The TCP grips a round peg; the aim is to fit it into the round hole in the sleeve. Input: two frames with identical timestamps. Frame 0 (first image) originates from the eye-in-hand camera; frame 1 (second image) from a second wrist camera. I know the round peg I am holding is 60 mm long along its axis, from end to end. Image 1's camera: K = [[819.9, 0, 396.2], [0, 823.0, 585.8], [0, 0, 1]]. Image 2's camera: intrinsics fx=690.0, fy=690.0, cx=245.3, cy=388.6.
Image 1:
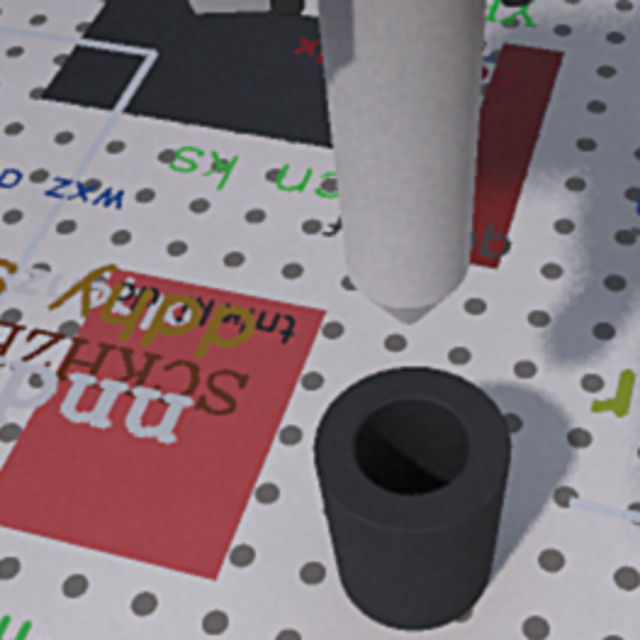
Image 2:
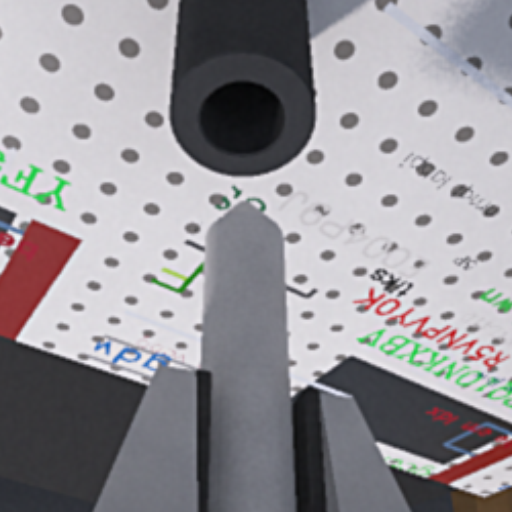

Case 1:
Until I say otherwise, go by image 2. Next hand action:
It's lined up and straight, so push it straight in.
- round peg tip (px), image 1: (408, 314)
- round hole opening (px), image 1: (412, 443)
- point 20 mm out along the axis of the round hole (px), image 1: (409, 350)
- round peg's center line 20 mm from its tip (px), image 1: (405, 164)
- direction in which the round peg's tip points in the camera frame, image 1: [0.03, 0.42, 0.91]
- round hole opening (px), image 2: (242, 120)
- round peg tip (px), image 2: (244, 207)
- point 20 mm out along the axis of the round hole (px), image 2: (242, 192)
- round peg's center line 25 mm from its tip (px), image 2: (244, 320)
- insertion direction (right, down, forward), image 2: [0.00, -0.85, 0.53]
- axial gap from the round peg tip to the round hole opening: 25.0 mm
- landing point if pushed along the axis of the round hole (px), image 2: (244, 116)
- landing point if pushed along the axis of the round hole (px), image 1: (411, 437)

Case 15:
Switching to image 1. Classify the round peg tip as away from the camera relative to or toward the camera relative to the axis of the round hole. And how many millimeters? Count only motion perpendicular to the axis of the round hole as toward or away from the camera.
away, 1.1 mm

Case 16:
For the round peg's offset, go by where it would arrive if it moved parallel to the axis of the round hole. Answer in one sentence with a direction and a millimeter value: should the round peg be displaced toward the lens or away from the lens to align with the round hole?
It should be displaced 1.1 mm toward the lens.
